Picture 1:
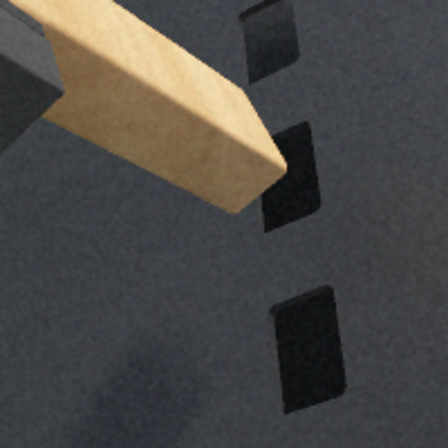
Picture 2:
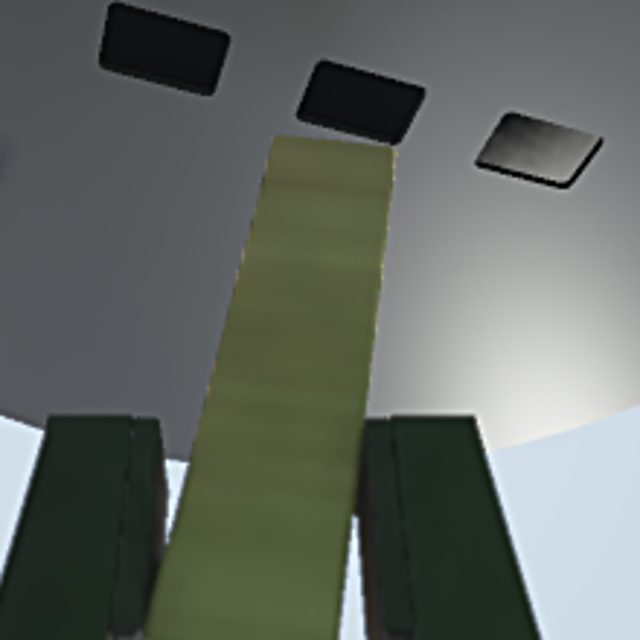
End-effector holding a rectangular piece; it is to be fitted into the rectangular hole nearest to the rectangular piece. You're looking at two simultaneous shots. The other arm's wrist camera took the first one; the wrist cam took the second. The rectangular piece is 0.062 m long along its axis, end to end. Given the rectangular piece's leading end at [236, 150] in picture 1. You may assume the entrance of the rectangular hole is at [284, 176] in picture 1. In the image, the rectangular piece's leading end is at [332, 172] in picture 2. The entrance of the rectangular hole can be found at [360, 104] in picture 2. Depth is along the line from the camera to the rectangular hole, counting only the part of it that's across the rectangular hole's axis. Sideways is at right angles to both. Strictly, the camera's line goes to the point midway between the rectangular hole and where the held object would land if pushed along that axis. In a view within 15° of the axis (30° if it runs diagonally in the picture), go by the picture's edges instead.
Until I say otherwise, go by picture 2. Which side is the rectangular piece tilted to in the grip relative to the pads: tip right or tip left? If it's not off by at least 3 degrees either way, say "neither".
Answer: right
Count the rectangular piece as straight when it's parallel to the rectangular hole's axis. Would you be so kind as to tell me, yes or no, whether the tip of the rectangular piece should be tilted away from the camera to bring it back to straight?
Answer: No
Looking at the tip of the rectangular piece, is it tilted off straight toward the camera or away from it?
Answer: Away
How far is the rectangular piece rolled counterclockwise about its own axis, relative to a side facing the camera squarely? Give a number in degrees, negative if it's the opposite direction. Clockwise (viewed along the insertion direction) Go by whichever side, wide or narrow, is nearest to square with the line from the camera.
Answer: 5
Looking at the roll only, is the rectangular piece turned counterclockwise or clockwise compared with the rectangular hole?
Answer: counterclockwise
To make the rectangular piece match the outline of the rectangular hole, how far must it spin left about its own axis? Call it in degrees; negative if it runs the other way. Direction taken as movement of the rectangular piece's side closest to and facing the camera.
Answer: -17
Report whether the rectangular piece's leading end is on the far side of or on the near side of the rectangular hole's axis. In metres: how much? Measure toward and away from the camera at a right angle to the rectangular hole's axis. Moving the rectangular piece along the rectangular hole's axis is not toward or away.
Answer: 0.0008 m to the near side
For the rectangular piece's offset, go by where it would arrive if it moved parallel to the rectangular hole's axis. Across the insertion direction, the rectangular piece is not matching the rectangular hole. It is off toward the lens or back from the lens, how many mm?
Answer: Toward the lens, 0.8 mm.
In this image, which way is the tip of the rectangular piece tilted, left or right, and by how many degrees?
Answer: Right, 8 degrees
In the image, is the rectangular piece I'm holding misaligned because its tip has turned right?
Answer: Yes
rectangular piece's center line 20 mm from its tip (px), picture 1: [133, 88]
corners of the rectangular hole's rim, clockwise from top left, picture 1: [249, 145], [309, 118], [322, 209], [259, 236]
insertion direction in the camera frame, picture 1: [0.52, 0.33, 0.79]
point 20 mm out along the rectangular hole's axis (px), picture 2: [369, 213]
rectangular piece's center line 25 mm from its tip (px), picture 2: [303, 324]
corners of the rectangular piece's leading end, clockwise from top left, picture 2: [272, 133], [397, 146], [388, 208], [271, 195]
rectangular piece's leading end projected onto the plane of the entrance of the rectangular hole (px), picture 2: [328, 102]
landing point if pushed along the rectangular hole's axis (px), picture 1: [293, 198]
